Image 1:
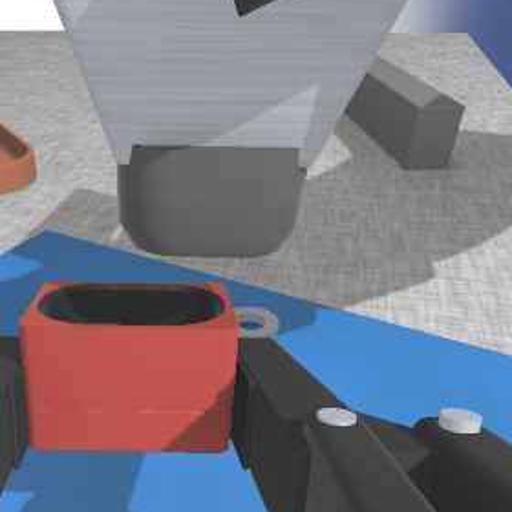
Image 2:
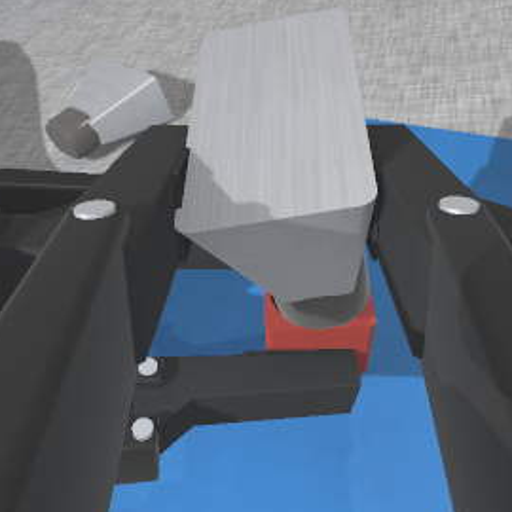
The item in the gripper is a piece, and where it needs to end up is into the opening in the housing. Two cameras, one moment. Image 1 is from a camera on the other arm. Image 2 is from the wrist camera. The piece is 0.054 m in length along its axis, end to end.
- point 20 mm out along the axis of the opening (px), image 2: (318, 220)
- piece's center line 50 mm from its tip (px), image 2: (278, 120)
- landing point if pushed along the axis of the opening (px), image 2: (321, 310)
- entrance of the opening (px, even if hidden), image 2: (315, 270)
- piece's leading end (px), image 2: (324, 280)
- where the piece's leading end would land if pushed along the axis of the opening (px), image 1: (202, 302)
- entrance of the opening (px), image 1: (131, 302)
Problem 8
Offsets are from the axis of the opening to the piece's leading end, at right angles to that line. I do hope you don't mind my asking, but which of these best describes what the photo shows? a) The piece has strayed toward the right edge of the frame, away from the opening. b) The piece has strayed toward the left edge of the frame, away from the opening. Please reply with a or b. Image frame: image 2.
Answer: a
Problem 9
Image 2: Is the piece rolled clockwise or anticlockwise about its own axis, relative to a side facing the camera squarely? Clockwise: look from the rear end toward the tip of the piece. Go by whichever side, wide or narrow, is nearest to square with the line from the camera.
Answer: clockwise
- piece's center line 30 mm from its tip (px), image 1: (219, 36)
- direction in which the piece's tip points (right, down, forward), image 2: [0.19, 0.69, 0.70]
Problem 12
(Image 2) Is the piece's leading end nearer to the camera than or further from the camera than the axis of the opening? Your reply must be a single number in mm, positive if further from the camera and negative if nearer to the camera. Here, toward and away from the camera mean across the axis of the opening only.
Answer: -12.9
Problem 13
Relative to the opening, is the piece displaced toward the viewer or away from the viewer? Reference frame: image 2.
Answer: Toward the viewer
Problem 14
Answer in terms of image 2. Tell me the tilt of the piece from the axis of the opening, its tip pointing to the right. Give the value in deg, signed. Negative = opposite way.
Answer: 12
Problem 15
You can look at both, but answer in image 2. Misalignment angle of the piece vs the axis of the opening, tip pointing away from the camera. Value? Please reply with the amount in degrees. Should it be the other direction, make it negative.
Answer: 2
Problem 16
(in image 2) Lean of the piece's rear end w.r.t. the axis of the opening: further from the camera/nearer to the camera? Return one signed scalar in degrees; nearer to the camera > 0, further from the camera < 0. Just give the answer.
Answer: 2
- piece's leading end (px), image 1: (205, 233)
